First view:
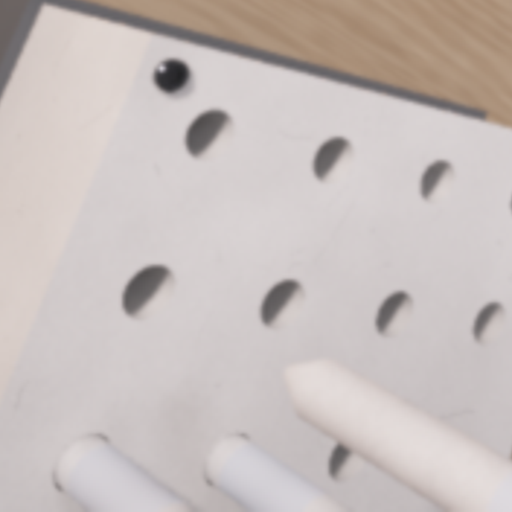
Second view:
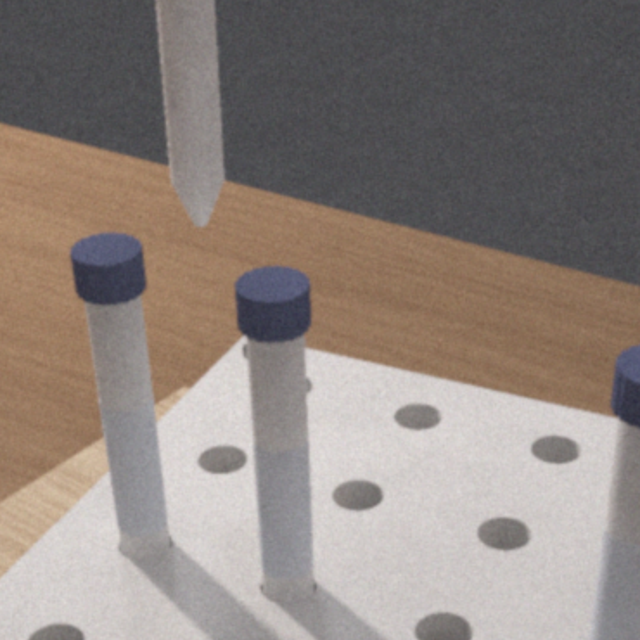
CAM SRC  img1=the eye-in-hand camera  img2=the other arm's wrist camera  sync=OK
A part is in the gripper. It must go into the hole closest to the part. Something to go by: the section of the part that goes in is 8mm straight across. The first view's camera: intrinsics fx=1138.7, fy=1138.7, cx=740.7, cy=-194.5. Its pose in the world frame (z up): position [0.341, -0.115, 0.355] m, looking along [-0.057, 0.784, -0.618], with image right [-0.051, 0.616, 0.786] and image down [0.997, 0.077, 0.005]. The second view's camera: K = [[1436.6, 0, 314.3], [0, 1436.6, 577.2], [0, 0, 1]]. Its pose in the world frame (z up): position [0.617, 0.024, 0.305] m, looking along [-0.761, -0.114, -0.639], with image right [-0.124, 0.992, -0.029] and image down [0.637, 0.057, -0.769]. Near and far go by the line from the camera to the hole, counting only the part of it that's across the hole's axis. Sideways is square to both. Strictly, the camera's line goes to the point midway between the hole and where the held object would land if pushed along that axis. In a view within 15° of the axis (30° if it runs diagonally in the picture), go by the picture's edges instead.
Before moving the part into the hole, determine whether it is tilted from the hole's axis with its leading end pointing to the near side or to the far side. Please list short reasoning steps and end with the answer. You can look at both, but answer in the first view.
Leading end at (290,371)
30 mm back along its center line: (423,452)
If it were straight, that would be at (419,446)
The difference has a component of 6.4 px to the far side
At about 5.63 px/mm, that's 6.4 / 5.63 = 1.1 mm
Its tail end leans asin(1.1 / 30) = 2° that way, so its leading end points to the near side
=> near side
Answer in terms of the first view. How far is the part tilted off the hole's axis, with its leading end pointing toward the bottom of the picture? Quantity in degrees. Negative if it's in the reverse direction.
-1
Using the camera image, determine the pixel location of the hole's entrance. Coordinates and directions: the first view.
(149,292)
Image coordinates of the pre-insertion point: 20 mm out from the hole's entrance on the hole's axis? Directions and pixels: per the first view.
(209,326)
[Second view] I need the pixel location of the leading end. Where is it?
(200,223)
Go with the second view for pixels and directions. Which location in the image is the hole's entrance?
(222,459)
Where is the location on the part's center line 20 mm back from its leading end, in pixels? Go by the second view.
(191,98)
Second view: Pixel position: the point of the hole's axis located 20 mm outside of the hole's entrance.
(214,359)
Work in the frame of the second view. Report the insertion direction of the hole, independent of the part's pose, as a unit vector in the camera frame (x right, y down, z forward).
[0.03, 0.77, 0.64]
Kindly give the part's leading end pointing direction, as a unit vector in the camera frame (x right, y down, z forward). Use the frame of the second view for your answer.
[0.01, 0.75, 0.67]
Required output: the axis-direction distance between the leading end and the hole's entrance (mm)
43.9 mm
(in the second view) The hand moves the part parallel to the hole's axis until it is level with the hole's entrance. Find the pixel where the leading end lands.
(220,457)
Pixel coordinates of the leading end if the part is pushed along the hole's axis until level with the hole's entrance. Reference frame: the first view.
(146,288)
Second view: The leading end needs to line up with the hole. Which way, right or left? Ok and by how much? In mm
right, 0.3 mm
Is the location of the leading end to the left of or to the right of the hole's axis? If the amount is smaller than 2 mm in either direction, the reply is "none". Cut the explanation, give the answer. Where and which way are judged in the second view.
none
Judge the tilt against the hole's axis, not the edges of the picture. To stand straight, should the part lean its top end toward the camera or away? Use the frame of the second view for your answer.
away
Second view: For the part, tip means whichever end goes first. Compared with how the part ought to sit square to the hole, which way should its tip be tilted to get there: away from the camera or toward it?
Toward it
